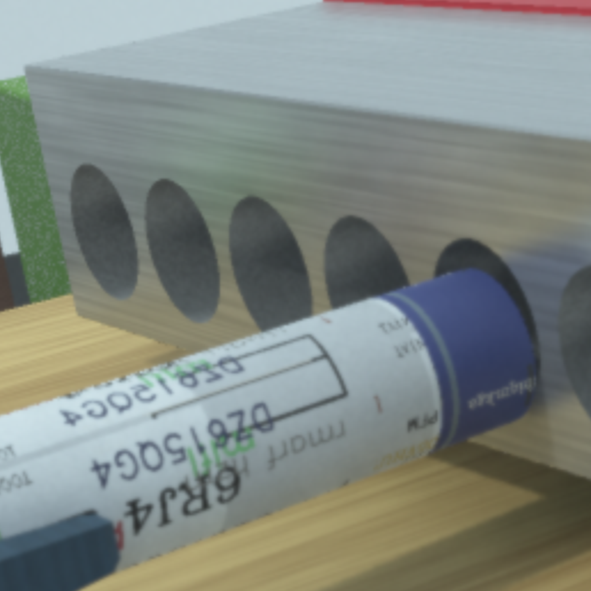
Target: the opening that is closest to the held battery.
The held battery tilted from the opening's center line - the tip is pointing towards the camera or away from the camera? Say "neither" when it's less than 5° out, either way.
neither
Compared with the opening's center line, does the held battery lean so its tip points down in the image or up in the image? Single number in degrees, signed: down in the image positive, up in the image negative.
0
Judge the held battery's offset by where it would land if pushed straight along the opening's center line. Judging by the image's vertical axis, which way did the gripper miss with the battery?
Down
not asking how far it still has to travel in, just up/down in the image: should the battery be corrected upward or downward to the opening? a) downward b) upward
b
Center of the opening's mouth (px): x=485, y=326
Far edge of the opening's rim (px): x=442, y=341
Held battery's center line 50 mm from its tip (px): x=132, y=469
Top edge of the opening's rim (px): x=454, y=240
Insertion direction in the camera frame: [0.72, -0.25, 0.65]
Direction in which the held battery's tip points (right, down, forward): [0.72, -0.25, 0.65]
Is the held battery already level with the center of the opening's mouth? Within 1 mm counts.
Yes
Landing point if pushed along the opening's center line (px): x=491, y=344
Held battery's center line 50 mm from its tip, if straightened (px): x=133, y=470
